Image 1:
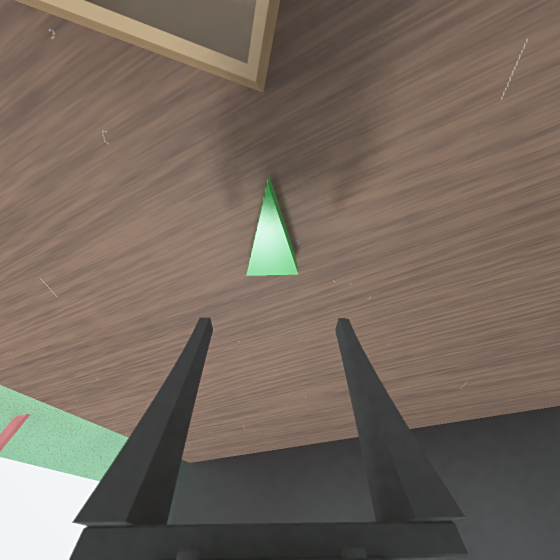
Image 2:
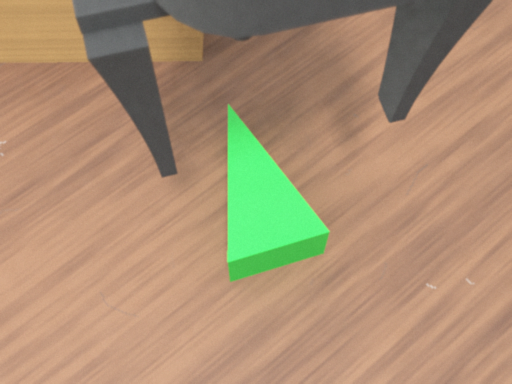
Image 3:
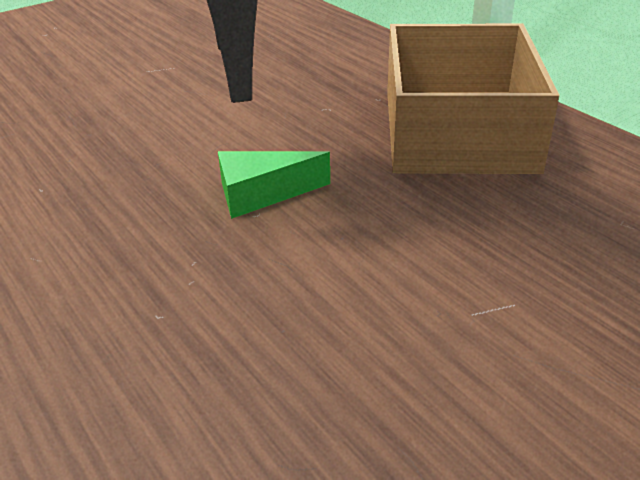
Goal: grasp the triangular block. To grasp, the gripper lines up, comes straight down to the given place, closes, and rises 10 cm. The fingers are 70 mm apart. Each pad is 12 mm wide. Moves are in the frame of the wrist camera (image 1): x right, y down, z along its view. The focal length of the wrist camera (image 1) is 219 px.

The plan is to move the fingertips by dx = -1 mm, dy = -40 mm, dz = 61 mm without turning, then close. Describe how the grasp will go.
It's held firmly, and lifts cleanly.

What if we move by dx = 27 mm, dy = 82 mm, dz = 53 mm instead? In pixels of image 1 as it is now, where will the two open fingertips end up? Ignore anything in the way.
[265, 412] and [352, 411]

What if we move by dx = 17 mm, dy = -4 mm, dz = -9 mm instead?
[239, 317] and [374, 318]

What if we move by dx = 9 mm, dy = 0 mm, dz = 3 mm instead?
[228, 321] and [350, 322]

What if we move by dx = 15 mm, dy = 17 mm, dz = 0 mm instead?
[238, 353] and [363, 354]
